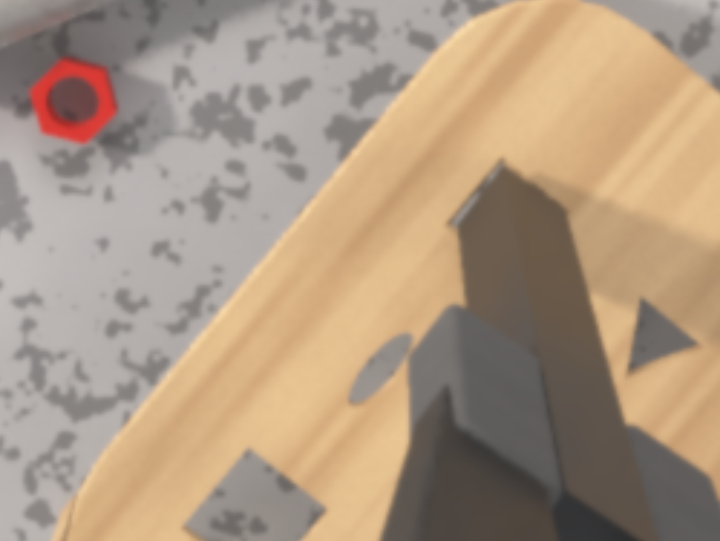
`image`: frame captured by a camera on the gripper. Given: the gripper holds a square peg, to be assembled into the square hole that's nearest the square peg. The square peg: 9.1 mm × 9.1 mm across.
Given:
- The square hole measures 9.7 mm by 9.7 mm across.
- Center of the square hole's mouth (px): [507, 219]
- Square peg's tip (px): [511, 216]
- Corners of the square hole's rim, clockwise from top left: [502, 162], [564, 213], [512, 275], [450, 225]
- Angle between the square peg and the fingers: 0 degrees
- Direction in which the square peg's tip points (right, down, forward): [0.00, -0.22, 0.97]

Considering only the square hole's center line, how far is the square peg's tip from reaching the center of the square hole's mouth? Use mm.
Unclear from nearly end-on: probably 0 to 9 mm. A side view would help.
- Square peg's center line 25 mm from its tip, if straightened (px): [539, 261]
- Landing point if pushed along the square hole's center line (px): [509, 213]

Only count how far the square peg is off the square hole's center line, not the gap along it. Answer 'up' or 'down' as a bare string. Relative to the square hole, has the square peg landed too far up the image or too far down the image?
up

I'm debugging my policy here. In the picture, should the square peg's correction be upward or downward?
Downward

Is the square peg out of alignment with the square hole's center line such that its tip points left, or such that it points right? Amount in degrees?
3 degrees right

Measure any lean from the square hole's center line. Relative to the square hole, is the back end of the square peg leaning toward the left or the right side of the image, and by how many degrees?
Toward the left side, 3 degrees

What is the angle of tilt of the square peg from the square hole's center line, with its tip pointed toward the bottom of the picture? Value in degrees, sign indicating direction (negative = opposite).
-7

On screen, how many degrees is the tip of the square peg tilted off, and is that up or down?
7°, up

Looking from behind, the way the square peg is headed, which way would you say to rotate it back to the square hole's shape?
Clockwise.
